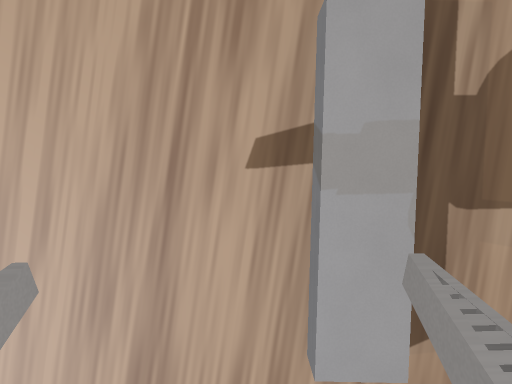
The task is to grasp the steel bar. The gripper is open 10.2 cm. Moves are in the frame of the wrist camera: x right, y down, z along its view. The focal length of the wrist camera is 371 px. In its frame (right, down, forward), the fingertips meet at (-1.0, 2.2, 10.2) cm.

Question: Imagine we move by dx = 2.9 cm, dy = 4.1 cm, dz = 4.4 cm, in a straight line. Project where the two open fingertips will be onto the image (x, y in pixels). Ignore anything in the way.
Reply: (173, 355) and (433, 349)

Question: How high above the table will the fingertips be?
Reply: 1.9 cm

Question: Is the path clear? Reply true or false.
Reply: true

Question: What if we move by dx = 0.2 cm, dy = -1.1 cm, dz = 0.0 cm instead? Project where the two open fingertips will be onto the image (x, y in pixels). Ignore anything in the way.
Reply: (40, 237) and (412, 229)

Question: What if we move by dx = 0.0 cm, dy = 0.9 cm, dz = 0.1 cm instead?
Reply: (35, 310) and (403, 301)

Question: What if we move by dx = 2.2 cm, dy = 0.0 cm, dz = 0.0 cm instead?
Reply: (114, 277) and (485, 269)

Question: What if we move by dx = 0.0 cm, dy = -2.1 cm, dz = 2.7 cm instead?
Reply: (80, 199) and (373, 192)

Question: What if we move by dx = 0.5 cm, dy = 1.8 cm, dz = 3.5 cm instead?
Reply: (105, 303) and (381, 297)
